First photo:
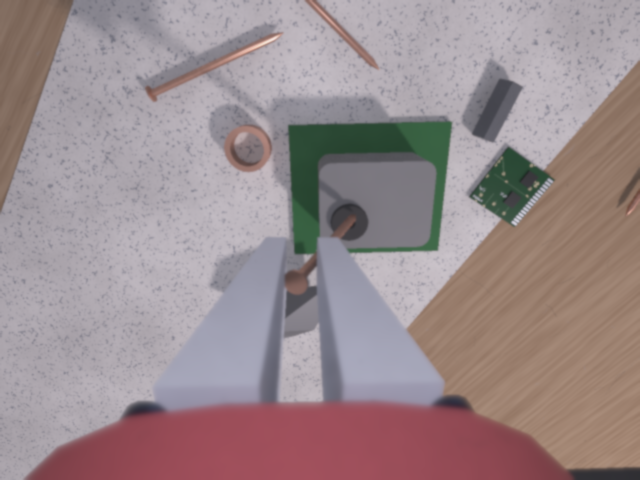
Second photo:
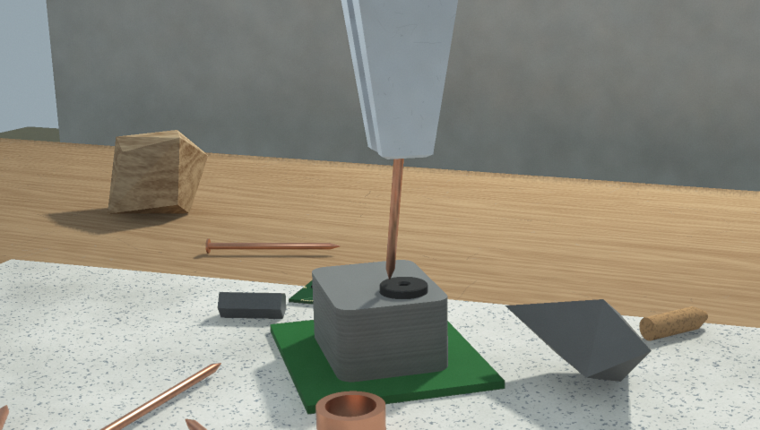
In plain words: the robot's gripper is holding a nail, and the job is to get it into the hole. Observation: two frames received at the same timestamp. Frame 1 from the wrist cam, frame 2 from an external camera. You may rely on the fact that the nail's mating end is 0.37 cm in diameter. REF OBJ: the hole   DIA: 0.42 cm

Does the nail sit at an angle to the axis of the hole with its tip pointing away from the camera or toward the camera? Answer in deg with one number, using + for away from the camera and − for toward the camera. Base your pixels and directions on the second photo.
20

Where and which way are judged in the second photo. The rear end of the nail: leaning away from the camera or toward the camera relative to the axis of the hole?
Toward

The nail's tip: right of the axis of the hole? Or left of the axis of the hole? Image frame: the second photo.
Left

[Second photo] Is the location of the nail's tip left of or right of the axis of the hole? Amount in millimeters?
Left, 5.5 mm

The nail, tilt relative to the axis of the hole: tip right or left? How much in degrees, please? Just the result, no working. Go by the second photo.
Left, 4°

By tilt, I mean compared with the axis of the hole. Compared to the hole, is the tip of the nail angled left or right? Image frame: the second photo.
Left.

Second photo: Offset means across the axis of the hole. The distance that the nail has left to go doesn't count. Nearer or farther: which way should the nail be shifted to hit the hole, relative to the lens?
Nearer

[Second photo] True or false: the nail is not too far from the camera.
False
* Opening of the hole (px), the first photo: (349, 223)
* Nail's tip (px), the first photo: (355, 214)
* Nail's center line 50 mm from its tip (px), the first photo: (321, 253)
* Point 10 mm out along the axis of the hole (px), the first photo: (351, 230)
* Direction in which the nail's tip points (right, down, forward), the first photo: [0.34, -0.34, 0.88]
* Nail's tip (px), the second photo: (389, 279)
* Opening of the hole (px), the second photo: (403, 283)
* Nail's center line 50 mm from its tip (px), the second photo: (397, 171)
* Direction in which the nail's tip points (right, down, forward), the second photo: [-0.05, 0.82, 0.57]
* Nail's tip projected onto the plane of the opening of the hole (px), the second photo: (389, 282)
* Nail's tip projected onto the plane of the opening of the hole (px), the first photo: (354, 213)
